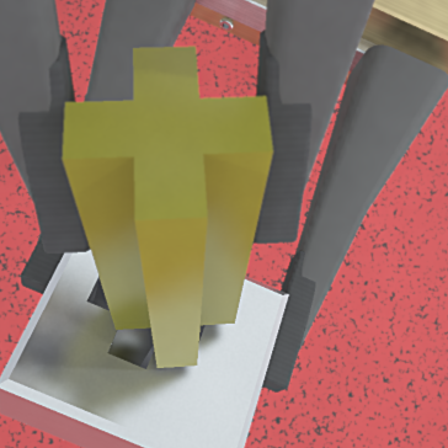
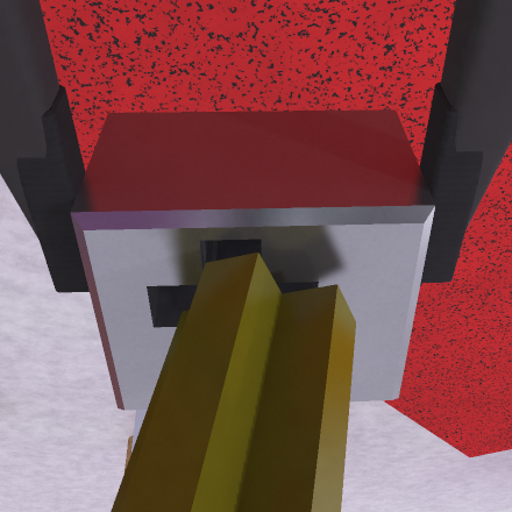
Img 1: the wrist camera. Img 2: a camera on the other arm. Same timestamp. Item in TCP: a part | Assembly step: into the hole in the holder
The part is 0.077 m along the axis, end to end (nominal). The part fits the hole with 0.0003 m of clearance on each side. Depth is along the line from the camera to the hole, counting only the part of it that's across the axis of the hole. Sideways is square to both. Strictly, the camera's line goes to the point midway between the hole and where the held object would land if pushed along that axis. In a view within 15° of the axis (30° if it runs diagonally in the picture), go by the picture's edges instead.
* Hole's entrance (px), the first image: [149, 306]
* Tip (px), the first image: [174, 307]
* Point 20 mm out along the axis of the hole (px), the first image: [164, 277]
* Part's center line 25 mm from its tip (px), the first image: [173, 269]
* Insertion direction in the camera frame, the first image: [-0.25, 0.47, 0.85]
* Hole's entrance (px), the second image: [234, 305]
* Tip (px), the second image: [267, 316]
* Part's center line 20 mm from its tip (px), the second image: [244, 423]
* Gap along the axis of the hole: 3.8 mm
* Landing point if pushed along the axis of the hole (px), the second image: [266, 300]
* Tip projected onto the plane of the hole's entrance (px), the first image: [171, 312]
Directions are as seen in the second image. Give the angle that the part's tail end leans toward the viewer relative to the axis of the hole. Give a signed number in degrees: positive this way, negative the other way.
-4
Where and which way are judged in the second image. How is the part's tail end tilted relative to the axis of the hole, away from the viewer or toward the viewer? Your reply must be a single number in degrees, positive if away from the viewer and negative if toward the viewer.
4
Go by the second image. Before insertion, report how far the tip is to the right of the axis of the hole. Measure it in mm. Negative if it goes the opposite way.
5.6
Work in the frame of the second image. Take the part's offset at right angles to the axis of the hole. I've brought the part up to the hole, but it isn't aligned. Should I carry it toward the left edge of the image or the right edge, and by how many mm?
The left edge, 5.6 mm
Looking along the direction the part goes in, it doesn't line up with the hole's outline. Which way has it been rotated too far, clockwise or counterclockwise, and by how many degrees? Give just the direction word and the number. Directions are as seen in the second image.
counterclockwise 23
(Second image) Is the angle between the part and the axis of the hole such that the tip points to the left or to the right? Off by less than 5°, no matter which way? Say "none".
Right
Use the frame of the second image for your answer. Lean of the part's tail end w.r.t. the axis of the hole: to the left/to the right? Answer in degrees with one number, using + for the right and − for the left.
-11
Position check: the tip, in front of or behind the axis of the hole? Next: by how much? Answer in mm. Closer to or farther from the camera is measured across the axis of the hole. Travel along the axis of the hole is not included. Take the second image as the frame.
0.9 mm in front
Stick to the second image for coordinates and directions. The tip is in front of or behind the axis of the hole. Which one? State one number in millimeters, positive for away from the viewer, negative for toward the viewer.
-0.9
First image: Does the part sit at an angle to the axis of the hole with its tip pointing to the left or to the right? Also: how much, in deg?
11° right
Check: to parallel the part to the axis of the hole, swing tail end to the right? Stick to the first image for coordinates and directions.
Yes
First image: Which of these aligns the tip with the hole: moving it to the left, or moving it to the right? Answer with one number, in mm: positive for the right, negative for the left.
-5.5
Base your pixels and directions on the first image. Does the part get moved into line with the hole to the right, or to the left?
left
